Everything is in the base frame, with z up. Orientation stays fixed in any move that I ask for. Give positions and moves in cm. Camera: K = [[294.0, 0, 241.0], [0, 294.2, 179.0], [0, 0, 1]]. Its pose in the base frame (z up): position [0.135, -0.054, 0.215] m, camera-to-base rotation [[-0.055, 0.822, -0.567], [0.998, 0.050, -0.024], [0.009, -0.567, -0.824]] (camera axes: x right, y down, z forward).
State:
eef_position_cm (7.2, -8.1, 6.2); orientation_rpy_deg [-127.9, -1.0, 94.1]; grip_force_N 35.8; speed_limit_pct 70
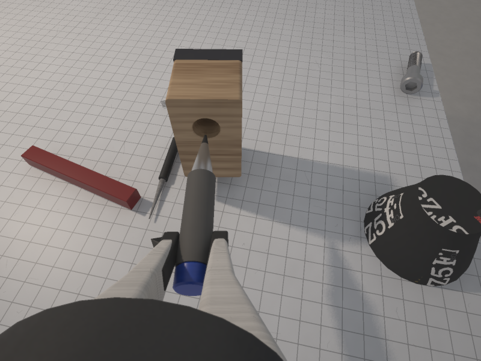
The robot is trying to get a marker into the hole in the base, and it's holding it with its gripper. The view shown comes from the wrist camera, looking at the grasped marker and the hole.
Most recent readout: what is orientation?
[-127.9, -1.0, 94.1]

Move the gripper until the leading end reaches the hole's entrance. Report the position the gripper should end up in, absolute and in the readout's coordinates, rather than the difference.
(6.4, -8.1, 6.1)
